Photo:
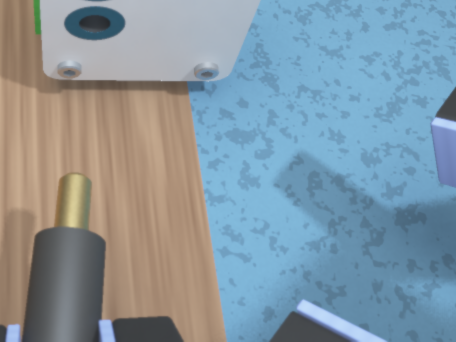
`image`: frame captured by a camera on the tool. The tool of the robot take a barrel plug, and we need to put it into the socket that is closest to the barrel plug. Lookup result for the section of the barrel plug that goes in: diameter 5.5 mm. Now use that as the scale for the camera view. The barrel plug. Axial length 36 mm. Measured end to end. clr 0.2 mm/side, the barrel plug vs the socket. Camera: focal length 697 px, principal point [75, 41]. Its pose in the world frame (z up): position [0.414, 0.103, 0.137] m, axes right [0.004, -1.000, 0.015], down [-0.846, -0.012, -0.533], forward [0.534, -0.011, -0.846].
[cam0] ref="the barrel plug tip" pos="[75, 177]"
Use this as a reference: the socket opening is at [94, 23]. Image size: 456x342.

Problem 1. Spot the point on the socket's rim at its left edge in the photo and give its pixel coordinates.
[78, 23]

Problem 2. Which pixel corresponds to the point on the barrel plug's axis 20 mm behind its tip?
[64, 300]

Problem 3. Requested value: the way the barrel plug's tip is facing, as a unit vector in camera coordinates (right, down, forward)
[0.08, -0.78, 0.62]

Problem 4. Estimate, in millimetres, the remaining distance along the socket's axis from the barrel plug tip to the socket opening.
31 mm

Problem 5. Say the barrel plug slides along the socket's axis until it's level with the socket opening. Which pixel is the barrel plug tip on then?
[76, 23]

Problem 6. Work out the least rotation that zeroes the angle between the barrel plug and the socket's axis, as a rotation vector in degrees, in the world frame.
[0, -6, 5]

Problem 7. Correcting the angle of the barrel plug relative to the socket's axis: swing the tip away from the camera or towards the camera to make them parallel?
Towards

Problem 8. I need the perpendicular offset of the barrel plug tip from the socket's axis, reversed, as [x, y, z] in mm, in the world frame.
[0.0, -3.4, 0.1]

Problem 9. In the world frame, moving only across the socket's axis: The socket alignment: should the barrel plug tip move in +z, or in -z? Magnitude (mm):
0 mm

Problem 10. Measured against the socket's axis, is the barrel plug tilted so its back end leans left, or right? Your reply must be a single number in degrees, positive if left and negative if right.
4

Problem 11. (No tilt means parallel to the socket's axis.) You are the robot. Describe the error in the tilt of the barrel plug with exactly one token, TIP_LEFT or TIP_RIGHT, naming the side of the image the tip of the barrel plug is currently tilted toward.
TIP_RIGHT
